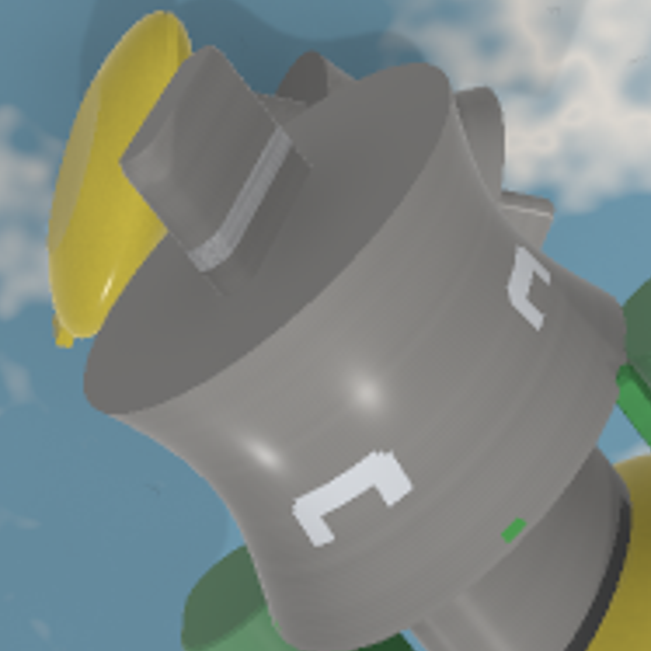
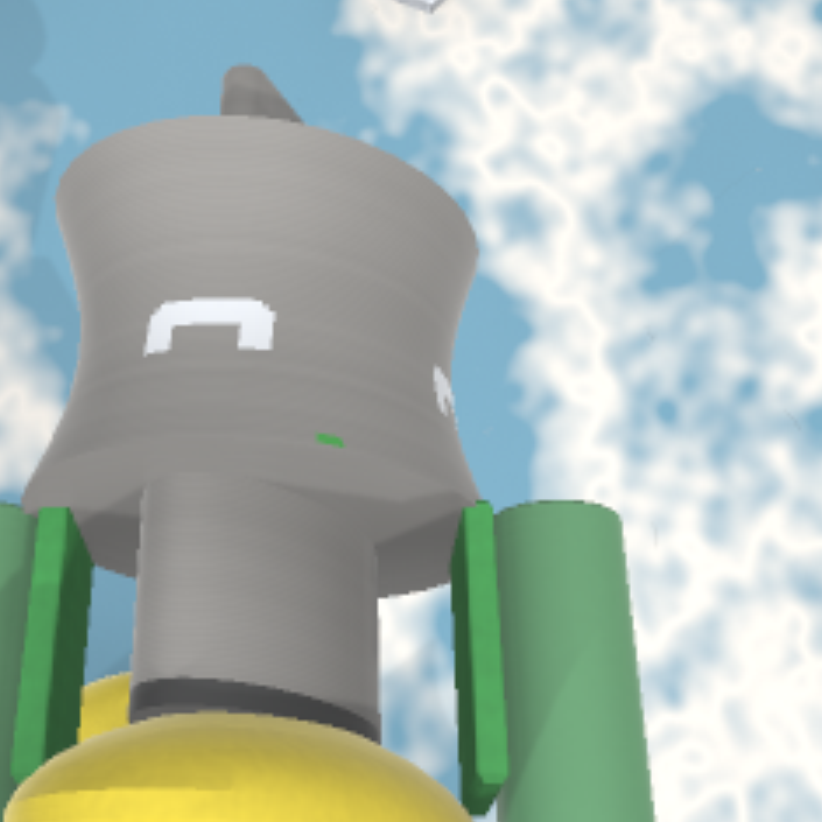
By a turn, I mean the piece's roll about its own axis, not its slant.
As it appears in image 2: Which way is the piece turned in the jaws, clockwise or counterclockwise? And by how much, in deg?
21° counterclockwise
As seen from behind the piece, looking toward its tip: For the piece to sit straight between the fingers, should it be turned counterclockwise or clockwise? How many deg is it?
21° clockwise
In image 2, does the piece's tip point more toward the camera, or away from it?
Away
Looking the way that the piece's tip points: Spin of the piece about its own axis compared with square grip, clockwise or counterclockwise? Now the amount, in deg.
21° counterclockwise
